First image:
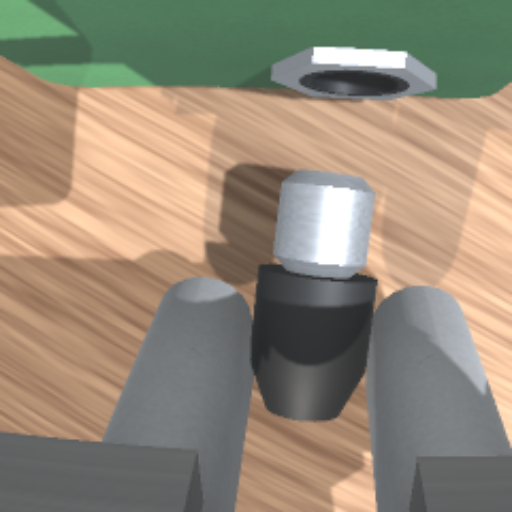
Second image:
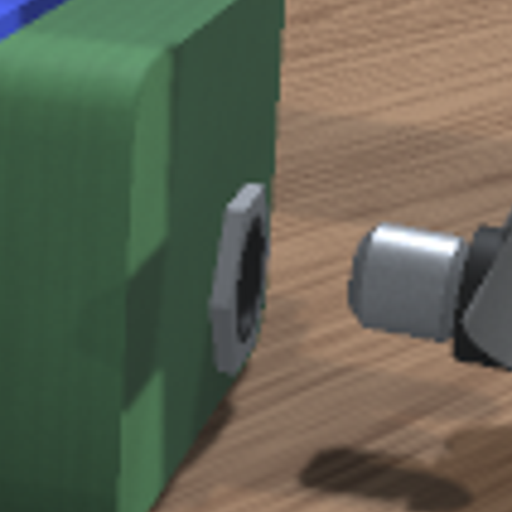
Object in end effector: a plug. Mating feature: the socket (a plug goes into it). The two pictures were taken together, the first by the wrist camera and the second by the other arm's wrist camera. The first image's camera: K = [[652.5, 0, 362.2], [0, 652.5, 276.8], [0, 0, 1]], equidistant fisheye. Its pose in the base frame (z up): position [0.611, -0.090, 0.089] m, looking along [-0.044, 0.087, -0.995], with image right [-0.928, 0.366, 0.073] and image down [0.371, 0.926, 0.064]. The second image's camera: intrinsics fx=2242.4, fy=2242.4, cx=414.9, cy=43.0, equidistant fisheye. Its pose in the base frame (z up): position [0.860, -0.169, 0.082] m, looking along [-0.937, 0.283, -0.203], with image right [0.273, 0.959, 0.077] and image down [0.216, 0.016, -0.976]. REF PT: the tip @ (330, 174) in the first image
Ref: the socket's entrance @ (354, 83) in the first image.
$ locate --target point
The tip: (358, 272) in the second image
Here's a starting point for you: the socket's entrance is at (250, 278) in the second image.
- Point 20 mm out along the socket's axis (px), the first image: (348, 218)
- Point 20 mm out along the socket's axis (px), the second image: (407, 297)
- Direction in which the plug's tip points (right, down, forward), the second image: [-0.97, -0.16, 0.19]

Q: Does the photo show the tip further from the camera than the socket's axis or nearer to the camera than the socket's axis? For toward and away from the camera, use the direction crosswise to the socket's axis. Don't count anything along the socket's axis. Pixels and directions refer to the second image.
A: Nearer

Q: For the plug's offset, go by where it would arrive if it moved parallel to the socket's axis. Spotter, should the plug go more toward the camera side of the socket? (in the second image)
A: No
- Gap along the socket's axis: 14 mm
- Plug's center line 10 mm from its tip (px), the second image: (436, 287)
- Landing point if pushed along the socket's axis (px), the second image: (246, 258)
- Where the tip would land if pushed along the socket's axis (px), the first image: (335, 77)

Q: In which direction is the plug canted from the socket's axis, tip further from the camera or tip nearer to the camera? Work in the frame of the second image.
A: Further

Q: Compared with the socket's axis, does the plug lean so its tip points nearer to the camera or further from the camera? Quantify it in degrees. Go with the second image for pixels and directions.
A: Further, 3°

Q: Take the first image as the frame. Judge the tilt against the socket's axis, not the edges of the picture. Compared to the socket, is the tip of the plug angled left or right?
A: Right.
